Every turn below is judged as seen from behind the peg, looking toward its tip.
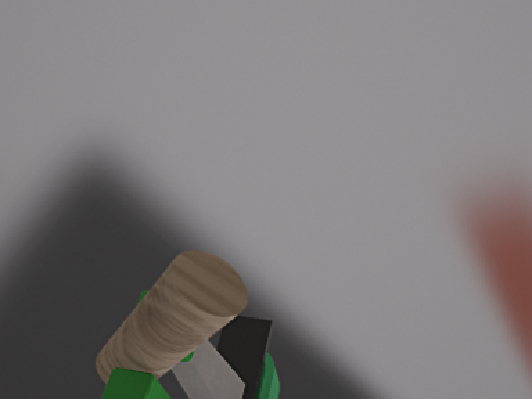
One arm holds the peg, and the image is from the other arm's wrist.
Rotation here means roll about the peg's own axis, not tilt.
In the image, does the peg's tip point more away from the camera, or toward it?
Toward
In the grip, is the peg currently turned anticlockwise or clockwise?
Anticlockwise
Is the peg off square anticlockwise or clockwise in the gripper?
Anticlockwise
